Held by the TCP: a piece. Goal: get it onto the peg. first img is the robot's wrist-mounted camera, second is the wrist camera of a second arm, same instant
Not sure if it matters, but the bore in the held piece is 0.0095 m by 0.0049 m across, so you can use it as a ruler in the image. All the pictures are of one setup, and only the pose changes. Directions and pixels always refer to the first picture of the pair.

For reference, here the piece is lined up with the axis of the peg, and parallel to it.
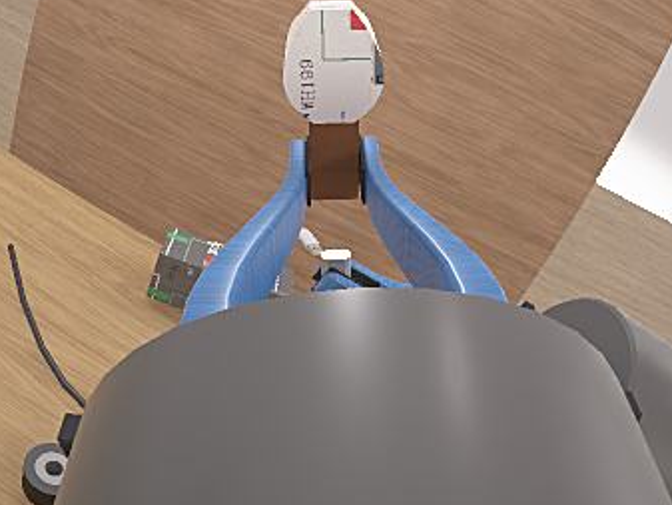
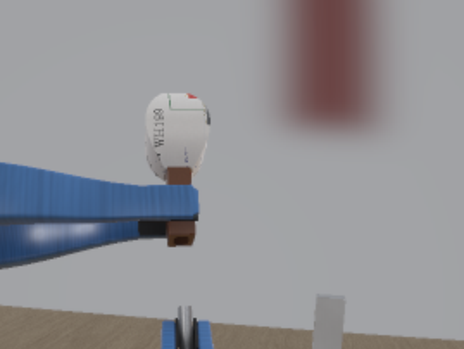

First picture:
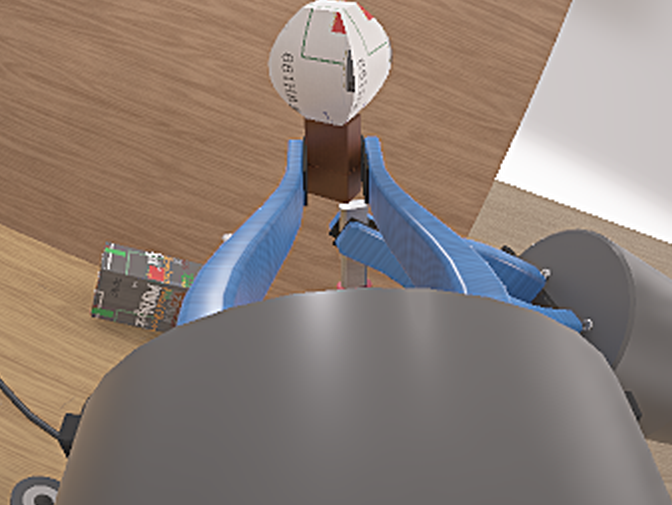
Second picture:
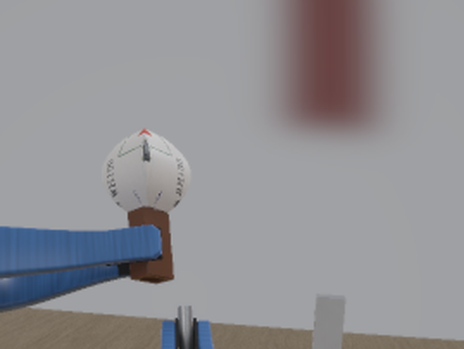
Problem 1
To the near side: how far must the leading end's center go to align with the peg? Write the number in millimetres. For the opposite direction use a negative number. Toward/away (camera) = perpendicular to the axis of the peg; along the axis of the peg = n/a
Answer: -11.3

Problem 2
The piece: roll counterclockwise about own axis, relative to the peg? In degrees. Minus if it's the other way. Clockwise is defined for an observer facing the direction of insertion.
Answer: -44

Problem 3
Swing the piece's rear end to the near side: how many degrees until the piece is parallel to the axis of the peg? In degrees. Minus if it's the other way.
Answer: -1
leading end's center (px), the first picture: (334, 192)
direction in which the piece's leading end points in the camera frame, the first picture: [0.04, 0.90, 0.43]

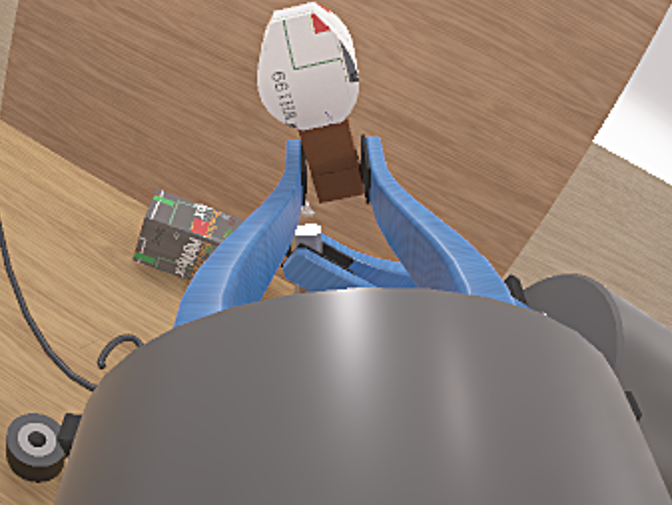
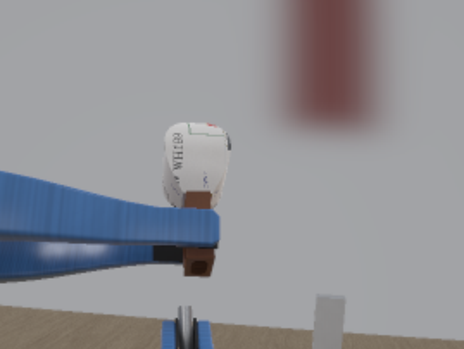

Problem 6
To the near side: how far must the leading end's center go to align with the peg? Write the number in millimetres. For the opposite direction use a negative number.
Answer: 4.1

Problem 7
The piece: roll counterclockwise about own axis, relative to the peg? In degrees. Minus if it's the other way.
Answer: 0

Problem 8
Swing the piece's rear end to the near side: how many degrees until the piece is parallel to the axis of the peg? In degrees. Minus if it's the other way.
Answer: 2
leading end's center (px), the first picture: (342, 191)
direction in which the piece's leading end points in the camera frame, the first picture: [0.24, 0.86, 0.44]
